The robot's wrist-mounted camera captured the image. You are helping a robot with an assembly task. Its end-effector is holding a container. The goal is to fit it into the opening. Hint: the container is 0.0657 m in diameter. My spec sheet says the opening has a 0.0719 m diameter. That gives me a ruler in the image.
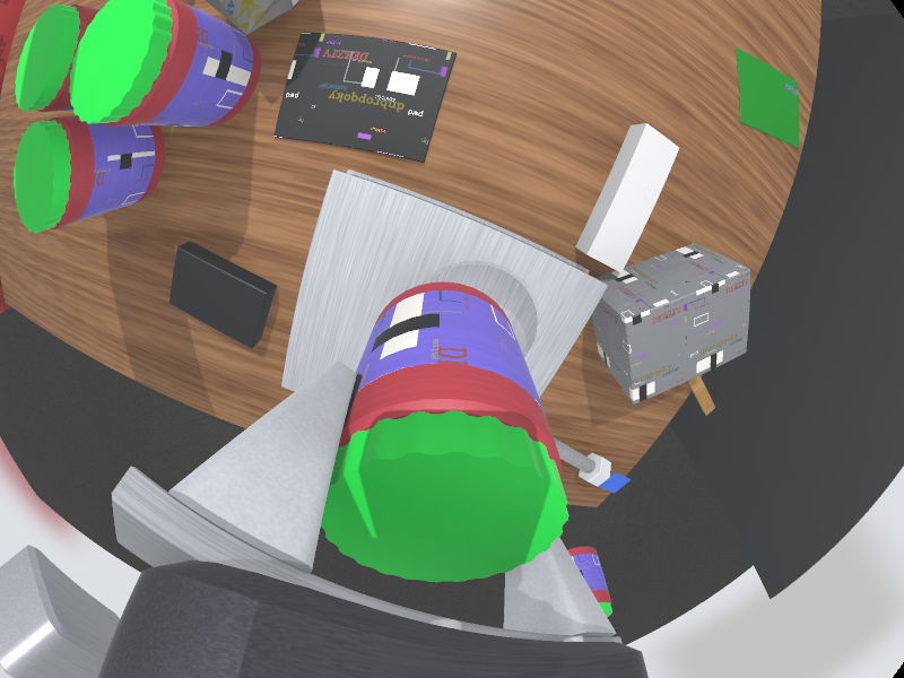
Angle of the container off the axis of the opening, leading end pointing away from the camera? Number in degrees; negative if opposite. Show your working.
If it were straight, the container would be seen about 29° from end-on
It's seen about 29° from end-on
Its back end leans 29 - 29 = 0°
Final answer: 0

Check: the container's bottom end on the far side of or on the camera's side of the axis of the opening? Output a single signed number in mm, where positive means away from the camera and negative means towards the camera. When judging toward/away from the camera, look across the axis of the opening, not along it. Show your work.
Leading end at (442, 349), opening at (473, 328)
Gap along the axis ≈ 30.8 mm
Pushed straight in, it lands at (442, 320)
Its miss has a component of 10.5 px towards the camera
Scale that way ≈ 1.68 px/mm
Offset = 10.5 / 1.68 = 6.2 mm
Final answer: -6.2
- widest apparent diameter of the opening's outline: 131 px
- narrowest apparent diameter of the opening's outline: 117 px
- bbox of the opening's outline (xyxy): [407, 264, 537, 383]
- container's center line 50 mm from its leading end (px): (442, 421)
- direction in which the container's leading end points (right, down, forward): [0.00, -0.47, 0.88]
